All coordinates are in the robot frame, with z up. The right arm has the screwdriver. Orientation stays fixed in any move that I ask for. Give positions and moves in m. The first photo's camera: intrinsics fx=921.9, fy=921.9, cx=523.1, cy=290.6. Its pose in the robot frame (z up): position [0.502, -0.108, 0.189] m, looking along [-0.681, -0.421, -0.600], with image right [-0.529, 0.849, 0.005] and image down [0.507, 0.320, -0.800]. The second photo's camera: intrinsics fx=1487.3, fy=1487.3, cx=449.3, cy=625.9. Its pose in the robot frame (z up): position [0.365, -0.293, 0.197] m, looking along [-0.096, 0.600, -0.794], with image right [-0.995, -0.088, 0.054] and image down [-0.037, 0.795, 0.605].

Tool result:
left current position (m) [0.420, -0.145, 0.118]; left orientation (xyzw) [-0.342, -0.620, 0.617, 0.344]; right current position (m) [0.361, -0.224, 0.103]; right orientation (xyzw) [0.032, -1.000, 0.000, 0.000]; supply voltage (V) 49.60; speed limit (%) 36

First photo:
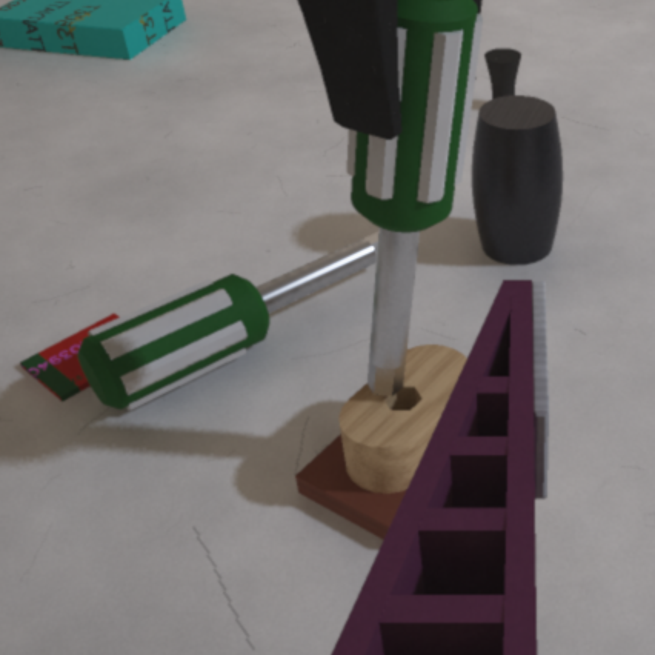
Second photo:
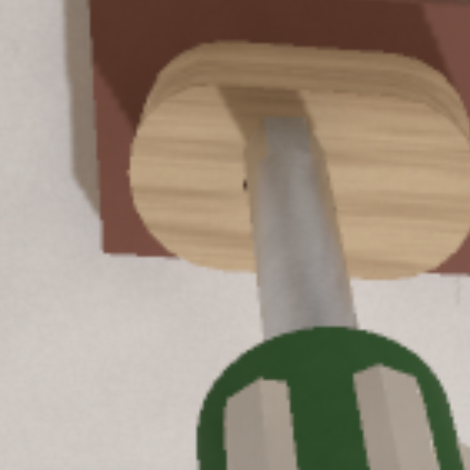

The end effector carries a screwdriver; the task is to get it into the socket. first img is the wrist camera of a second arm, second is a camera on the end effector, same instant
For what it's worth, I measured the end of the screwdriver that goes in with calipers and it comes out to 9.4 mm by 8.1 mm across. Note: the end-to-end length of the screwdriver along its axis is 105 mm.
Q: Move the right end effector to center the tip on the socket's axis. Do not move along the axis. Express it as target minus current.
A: [0.000, 0.005, 0.000]
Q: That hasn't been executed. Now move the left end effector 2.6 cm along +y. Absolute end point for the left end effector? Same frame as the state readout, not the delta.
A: [0.420, -0.119, 0.118]
